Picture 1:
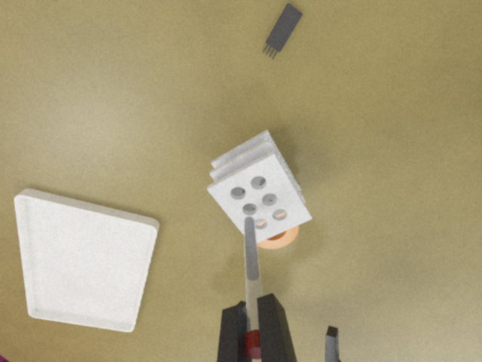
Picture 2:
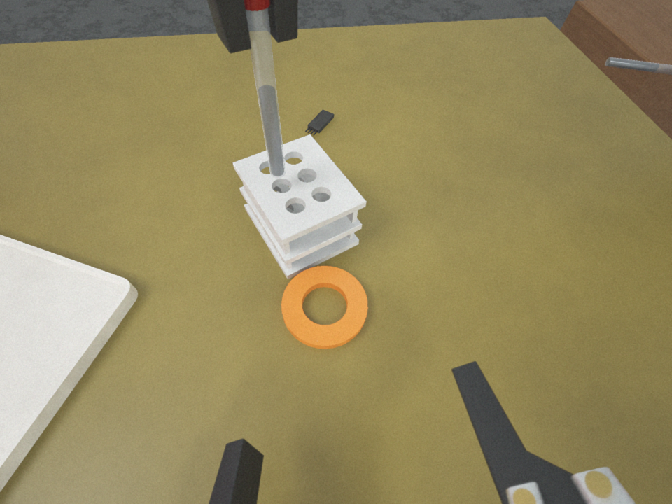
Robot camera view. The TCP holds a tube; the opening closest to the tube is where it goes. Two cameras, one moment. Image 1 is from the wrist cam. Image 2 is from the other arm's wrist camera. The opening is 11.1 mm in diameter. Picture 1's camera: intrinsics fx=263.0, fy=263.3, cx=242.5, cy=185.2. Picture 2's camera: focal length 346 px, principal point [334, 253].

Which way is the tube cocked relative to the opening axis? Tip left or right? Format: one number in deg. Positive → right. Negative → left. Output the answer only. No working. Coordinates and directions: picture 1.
0
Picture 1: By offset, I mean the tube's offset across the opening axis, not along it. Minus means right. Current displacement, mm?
1.0 mm
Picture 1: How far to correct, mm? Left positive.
-1.0 mm
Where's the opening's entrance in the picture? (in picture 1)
[249, 209]
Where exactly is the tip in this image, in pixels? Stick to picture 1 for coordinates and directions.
[249, 219]
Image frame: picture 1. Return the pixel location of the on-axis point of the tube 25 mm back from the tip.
[250, 246]
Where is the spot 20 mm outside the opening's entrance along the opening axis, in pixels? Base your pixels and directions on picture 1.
[251, 228]
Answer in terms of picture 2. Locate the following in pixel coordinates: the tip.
[278, 173]
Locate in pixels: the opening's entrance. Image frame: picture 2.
[281, 185]
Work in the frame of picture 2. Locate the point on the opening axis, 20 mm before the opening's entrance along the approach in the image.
[278, 158]
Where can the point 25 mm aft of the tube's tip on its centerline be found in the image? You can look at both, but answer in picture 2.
[272, 134]
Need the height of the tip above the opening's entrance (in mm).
10.4
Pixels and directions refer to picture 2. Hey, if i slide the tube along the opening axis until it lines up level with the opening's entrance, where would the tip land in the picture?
[279, 186]
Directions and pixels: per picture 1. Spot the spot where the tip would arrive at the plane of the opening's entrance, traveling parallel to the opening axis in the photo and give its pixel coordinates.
[248, 210]
